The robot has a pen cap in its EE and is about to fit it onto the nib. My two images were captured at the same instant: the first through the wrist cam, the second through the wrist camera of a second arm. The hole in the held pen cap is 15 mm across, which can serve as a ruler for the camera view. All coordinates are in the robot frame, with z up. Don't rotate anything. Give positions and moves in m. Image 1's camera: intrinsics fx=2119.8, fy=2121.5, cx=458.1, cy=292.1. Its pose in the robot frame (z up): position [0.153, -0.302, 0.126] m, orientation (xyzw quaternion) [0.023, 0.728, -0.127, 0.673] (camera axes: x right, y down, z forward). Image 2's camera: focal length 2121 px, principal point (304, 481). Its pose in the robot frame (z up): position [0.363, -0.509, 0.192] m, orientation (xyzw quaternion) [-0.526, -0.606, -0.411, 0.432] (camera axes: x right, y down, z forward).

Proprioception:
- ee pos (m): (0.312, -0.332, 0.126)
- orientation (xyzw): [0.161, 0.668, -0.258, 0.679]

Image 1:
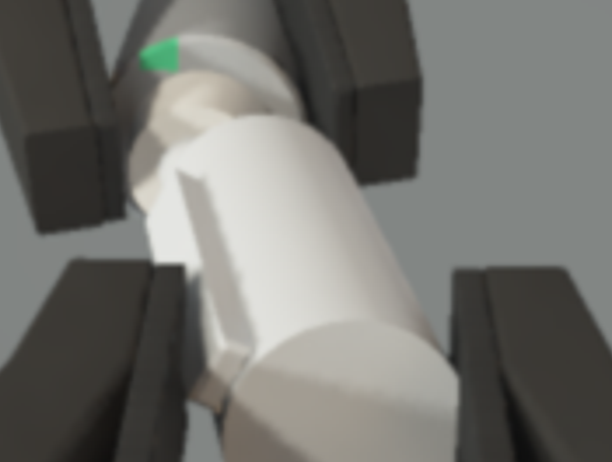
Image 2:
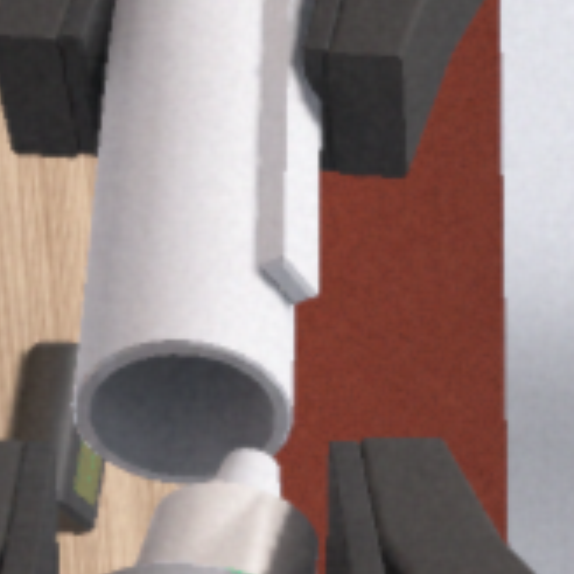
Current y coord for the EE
-0.332 m

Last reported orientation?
[0.161, 0.668, -0.258, 0.679]

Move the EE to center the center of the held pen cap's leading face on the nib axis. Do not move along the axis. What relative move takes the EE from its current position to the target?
(0.000, 0.001, 0.006)
